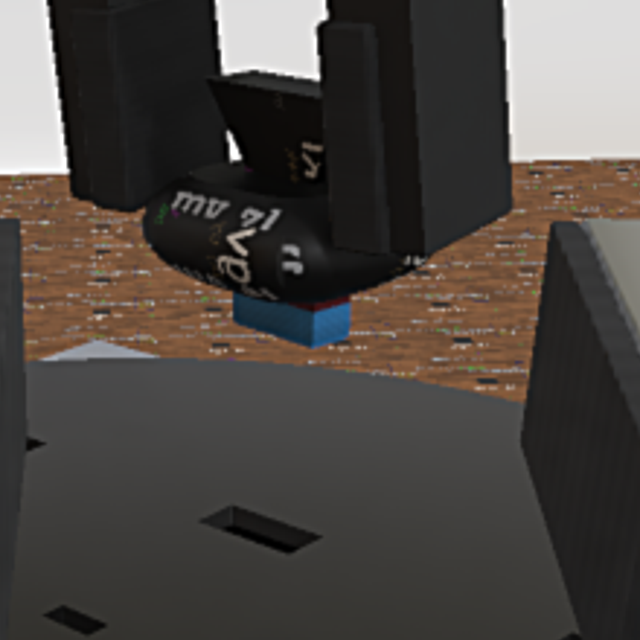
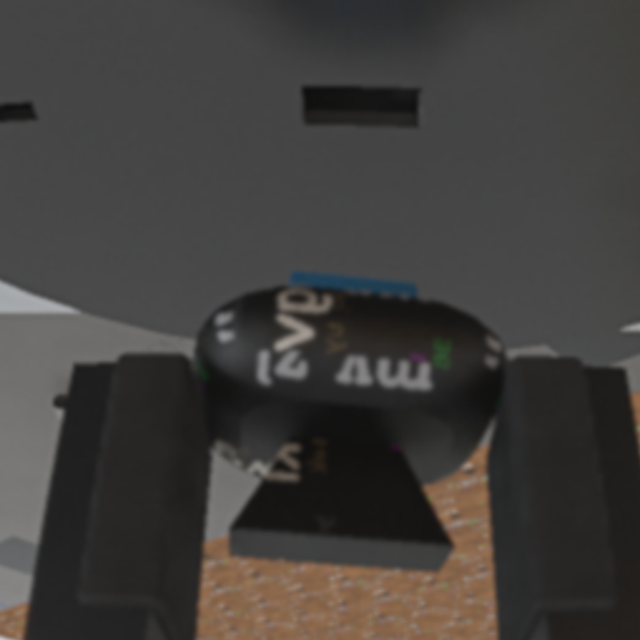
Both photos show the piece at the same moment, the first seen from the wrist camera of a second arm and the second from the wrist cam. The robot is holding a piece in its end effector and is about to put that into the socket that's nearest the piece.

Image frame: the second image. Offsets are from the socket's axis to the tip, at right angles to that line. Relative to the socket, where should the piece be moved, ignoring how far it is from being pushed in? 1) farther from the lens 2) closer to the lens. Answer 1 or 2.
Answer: 2

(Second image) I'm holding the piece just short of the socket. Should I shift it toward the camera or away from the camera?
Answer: I should shift it toward the camera.

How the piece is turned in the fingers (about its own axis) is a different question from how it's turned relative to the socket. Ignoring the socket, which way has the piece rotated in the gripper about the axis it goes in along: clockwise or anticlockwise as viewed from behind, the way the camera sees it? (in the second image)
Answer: clockwise

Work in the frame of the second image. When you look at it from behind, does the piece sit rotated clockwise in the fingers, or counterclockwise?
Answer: clockwise

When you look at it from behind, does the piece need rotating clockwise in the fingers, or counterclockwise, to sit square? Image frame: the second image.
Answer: counterclockwise

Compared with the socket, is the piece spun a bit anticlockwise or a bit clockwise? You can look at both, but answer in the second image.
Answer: clockwise

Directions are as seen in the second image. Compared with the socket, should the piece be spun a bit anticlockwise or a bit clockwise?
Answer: anticlockwise

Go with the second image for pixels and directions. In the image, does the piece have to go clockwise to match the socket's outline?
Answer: No.
